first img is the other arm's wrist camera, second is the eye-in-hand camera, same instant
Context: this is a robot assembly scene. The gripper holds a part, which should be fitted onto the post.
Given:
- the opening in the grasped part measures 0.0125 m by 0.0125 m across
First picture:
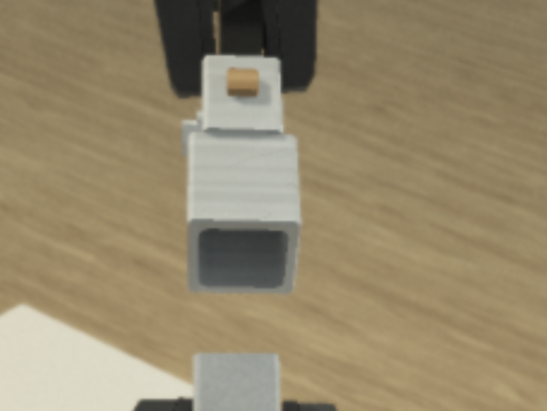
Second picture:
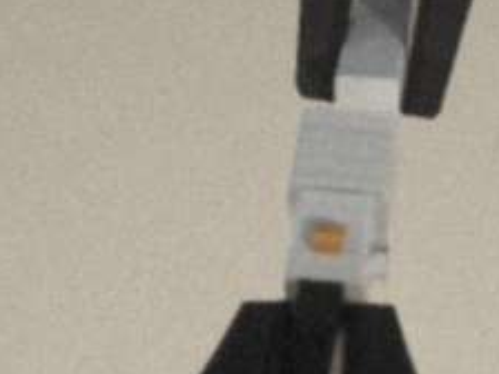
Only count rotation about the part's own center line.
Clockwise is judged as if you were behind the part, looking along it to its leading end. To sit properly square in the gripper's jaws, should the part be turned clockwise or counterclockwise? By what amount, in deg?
2° clockwise
